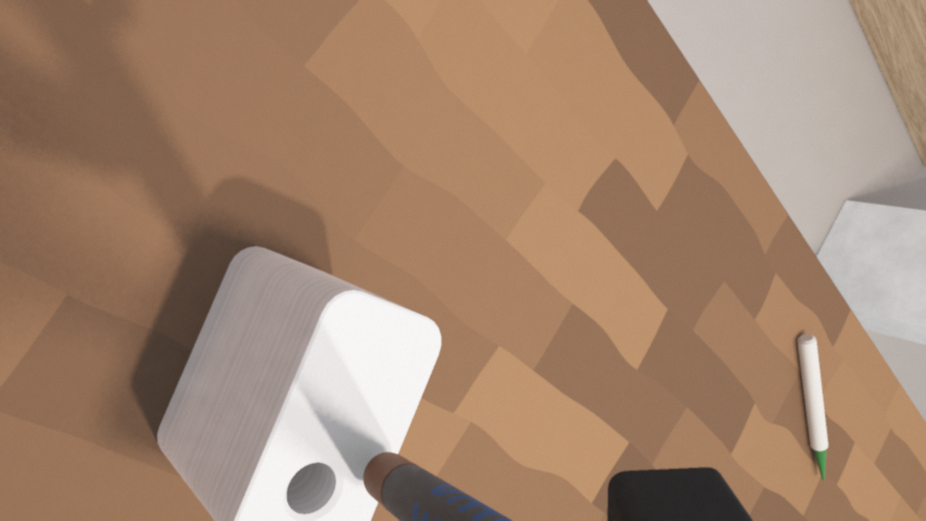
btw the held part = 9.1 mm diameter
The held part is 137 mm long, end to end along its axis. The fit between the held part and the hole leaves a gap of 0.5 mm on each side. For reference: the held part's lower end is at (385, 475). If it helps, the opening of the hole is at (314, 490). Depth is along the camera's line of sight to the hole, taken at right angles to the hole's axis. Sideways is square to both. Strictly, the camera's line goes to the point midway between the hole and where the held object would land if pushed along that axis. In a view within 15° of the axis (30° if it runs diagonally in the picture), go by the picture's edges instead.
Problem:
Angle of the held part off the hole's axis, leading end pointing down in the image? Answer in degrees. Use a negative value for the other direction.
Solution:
0
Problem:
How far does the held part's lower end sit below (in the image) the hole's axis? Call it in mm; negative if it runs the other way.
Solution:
-10.2
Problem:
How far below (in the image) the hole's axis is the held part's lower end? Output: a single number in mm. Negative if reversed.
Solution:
-10.2
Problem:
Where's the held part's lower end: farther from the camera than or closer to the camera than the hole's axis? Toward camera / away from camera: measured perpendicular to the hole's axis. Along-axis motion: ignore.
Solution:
farther
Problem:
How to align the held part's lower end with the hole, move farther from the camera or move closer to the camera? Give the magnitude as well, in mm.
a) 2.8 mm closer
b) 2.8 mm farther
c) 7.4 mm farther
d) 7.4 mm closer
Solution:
d
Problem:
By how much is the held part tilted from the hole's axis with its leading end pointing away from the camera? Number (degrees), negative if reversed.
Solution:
21
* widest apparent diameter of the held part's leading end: 39 px
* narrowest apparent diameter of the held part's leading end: 35 px
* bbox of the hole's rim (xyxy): [288, 464, 338, 516]
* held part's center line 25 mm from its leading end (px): (430, 507)
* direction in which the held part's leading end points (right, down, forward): [-0.37, 0.06, 0.93]
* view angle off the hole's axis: 37 deg
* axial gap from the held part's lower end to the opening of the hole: 4.1 mm
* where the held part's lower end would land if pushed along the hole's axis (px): (374, 466)
